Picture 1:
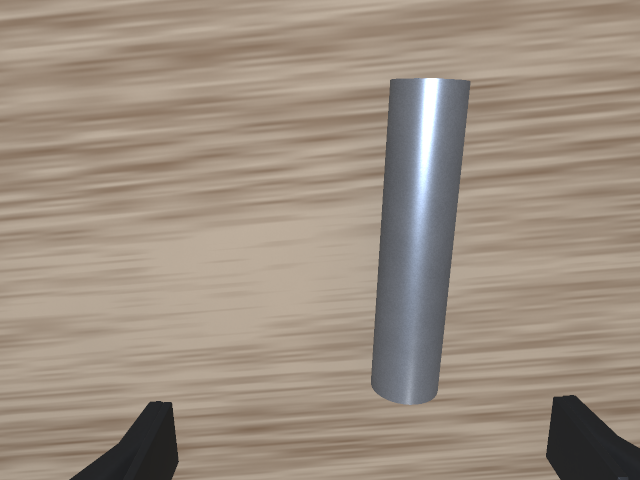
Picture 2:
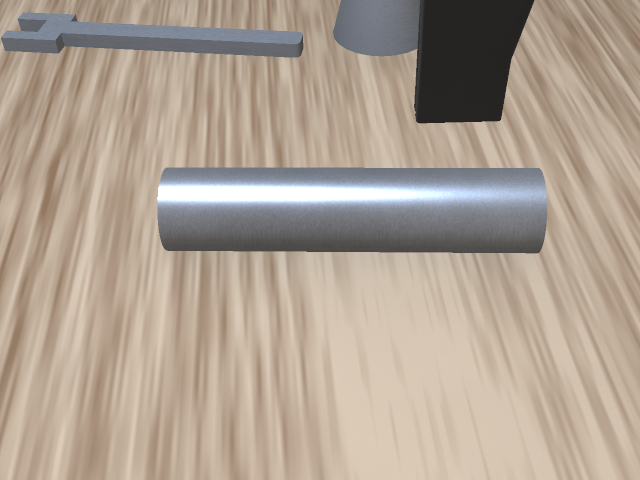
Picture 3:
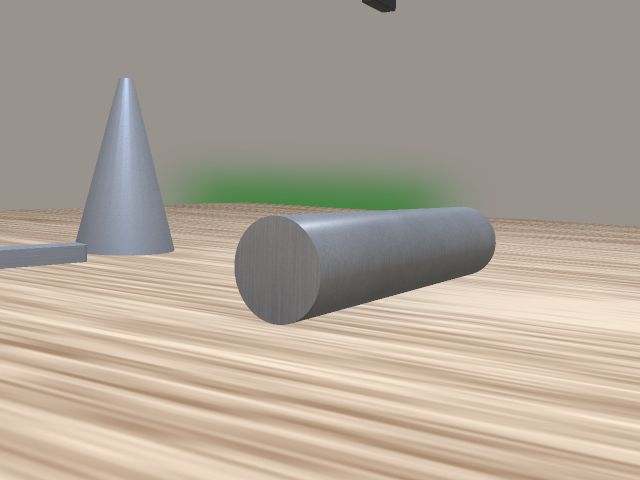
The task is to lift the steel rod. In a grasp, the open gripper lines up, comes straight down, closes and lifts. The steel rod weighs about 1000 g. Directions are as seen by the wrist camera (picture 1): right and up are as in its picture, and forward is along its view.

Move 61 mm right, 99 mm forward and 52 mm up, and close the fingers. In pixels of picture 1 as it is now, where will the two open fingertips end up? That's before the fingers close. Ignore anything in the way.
(361, 244) and (577, 240)

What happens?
It's held firmly, and lifts cleanly.
